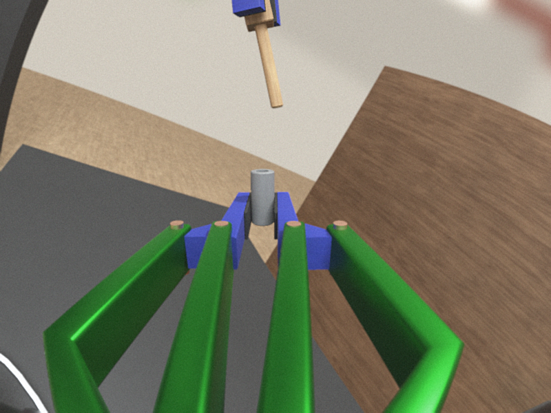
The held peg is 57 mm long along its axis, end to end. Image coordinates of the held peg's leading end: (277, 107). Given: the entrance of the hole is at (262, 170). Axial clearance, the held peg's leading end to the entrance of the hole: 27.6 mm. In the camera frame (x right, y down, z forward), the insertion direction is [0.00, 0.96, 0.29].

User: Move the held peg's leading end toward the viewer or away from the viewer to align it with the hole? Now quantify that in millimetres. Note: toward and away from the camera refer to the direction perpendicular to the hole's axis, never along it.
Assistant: Can't tell exactly from this view: somewhere between 6.0 mm toward and 5.0 mm away. A closer look or another angle would help.

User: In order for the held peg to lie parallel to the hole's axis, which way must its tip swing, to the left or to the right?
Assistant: Left

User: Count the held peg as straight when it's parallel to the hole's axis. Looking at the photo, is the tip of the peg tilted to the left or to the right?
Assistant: To the right.

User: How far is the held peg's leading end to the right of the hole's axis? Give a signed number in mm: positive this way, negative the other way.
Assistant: 6.6

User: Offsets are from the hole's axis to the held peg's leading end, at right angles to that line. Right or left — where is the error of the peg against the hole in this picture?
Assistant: Right

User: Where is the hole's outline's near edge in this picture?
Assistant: (262, 172)

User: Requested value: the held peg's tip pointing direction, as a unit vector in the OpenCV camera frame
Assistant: [0.19, 0.94, 0.27]

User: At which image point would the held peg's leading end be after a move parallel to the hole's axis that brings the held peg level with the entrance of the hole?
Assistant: (277, 171)

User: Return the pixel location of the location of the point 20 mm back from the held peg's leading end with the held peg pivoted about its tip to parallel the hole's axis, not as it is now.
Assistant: (277, 61)

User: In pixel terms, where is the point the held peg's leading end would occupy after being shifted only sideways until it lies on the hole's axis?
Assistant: (261, 107)

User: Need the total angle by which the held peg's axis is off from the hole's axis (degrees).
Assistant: 11
